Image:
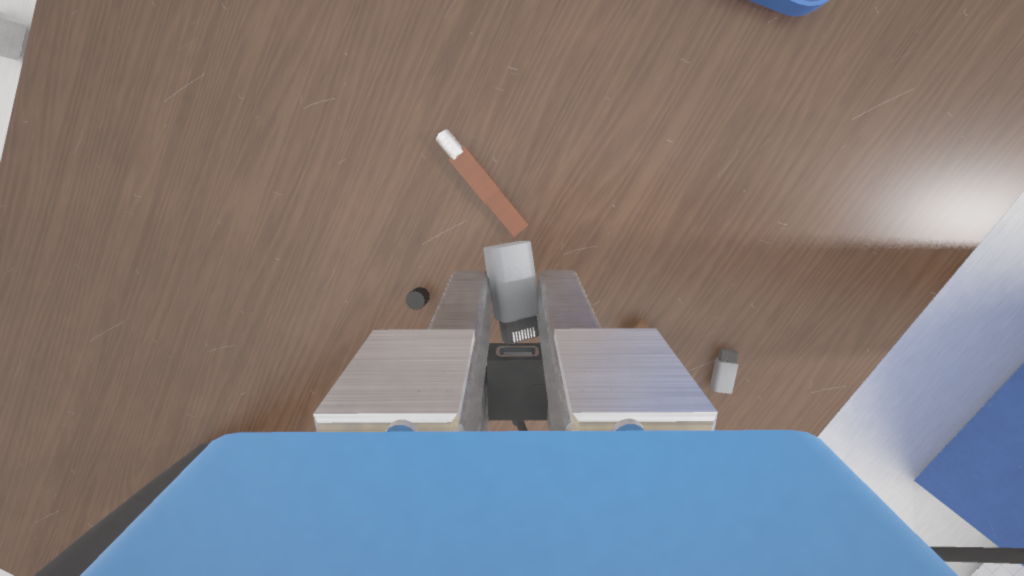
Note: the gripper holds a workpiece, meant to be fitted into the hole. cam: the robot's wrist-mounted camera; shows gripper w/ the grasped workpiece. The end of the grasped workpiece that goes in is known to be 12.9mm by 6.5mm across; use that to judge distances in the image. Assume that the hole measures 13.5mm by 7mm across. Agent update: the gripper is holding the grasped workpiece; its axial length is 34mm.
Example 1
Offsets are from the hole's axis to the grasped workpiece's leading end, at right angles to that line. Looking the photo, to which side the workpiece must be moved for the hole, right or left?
Left

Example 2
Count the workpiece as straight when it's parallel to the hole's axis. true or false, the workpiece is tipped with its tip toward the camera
true

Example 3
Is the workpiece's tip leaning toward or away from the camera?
It's leaning toward the camera.

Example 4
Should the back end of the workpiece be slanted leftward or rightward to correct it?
It should be slanted rightward.

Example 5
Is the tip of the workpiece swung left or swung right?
It's swung right.

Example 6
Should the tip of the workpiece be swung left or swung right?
It should be swung left.
